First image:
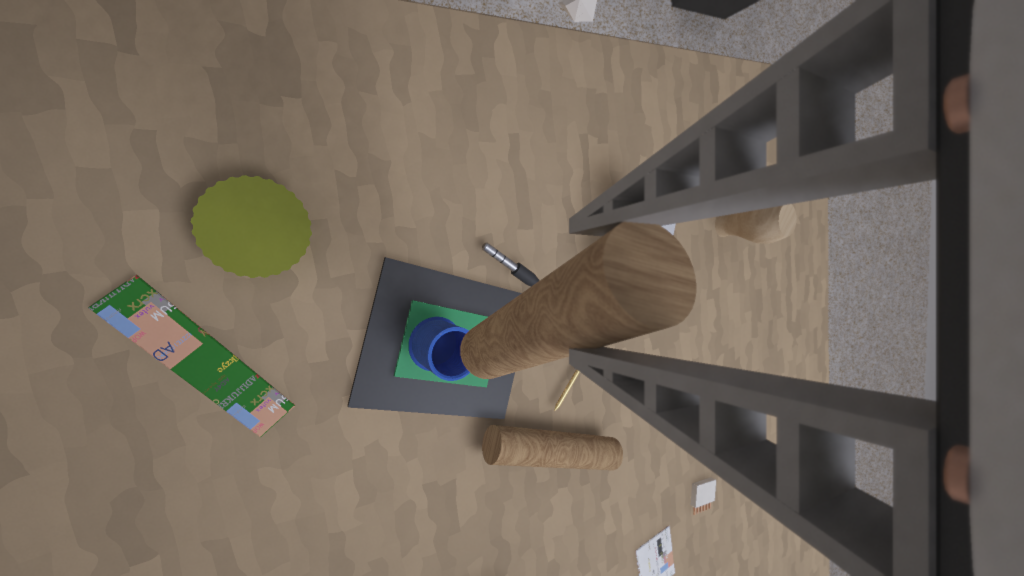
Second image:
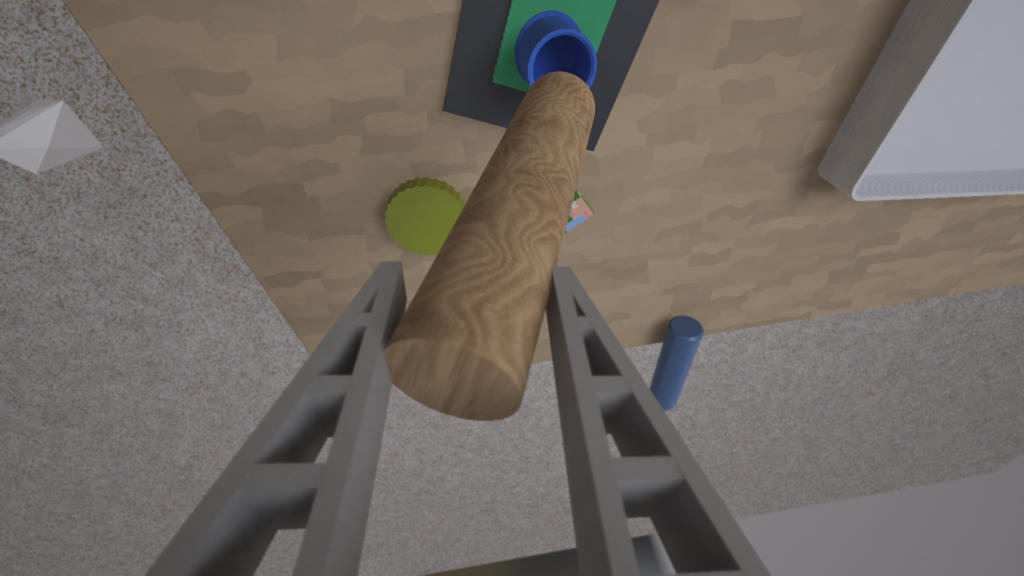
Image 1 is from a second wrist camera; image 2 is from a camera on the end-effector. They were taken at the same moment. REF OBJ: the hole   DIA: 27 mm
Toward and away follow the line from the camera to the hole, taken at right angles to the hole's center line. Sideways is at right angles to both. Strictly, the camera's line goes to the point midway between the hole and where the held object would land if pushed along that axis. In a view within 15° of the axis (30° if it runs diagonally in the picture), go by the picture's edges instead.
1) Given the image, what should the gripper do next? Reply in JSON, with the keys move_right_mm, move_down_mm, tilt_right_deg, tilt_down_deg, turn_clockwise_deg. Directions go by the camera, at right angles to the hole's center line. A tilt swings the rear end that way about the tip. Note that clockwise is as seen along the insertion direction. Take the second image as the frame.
{"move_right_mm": 11.2, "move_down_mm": -1.5, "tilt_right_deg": 21, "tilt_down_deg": -5, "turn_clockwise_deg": 0}

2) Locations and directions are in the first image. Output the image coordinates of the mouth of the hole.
(454, 353)

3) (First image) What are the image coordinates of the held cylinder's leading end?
(486, 351)

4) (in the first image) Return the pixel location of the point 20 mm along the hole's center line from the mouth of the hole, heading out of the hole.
(468, 361)

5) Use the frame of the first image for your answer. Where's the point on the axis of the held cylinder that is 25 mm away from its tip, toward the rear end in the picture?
(505, 342)

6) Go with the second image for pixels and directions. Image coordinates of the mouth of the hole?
(562, 69)

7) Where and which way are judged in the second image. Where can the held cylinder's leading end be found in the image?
(559, 109)

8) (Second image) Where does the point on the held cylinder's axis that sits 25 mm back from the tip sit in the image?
(546, 141)

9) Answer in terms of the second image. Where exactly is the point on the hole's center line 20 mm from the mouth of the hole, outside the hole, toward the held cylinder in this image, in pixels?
(572, 82)

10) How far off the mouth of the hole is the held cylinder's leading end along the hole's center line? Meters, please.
0.047 m

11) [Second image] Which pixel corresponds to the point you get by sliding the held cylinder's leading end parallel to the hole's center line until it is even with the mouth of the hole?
(538, 74)

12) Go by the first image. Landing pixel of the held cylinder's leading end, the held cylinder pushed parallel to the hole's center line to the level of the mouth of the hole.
(451, 335)

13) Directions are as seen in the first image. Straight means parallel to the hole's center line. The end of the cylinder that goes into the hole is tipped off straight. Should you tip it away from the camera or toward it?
toward

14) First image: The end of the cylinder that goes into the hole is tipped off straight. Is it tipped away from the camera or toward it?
away
